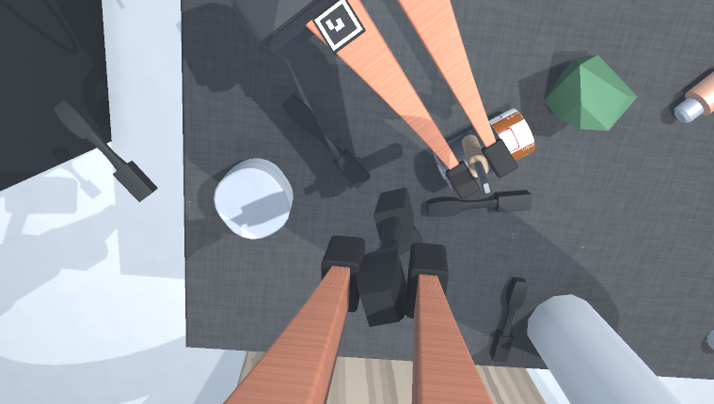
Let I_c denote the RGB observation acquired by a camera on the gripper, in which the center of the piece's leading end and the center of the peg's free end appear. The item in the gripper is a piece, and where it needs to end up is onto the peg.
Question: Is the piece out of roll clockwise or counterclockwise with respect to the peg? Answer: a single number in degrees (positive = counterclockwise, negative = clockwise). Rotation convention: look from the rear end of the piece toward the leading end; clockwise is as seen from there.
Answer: -3
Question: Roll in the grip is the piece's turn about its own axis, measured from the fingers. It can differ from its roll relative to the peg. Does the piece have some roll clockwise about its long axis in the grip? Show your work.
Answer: Across its leading end, its midline runs from (383, 208) to (410, 202)
Square in the fingers, that would run from (383, 204) to (411, 206)
So it's rolled about 19° counterclockwise
Answer: No
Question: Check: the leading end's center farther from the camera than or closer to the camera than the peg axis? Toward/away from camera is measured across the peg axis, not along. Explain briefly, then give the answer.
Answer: Leading end at (397, 205), peg at (486, 188)
Gap along the axis ≈ 2.5 mm
Pushed straight on, it lands at (397, 203)
Its miss has a component of 9.3 px farther from the camera
Scale that way ≈ 2.47 px/mm
Offset = 9.3 / 2.47 = 3.8 mm
Answer: Farther
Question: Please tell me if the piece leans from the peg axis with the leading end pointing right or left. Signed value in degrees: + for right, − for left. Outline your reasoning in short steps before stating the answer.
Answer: Leading end at (397, 205)
50 mm back along its center line: (387, 259)
If it were straight, that would be at (384, 262)
The difference has a component of 3.5 px right
At about 3.47 px/mm, that's 3.5 / 3.47 = 1.0 mm
Its rear end leans asin(1.0 / 50) = 1° that way, so its leading end points left
Answer: -1
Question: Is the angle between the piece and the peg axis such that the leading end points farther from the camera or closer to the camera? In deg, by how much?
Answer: 1 deg farther
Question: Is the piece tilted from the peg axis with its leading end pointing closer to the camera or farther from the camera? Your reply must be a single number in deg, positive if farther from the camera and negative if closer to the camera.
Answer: 1
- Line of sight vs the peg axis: 18 deg
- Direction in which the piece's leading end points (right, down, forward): [0.10, -0.34, 0.93]
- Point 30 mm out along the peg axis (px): (497, 215)
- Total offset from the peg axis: 34.5 mm
